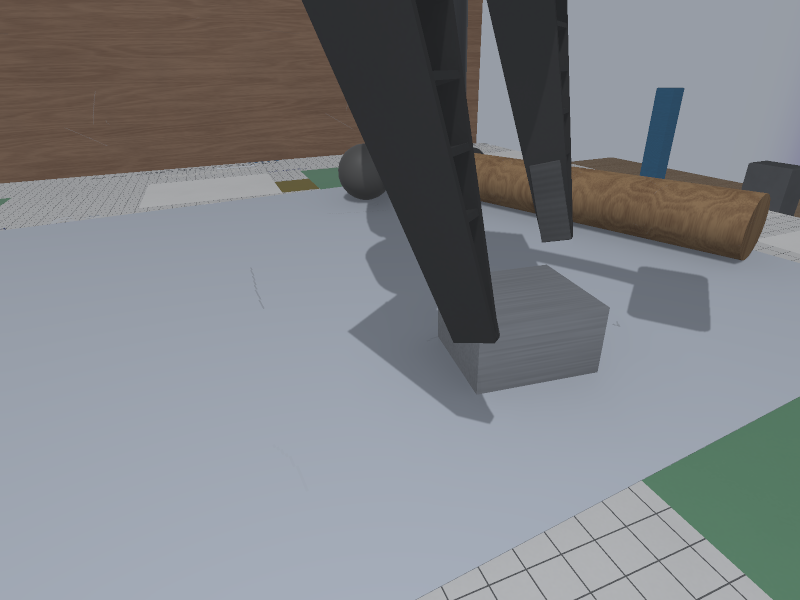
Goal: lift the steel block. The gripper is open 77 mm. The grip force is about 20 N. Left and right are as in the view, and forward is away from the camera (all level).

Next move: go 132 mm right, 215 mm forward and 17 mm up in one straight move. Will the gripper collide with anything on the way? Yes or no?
No
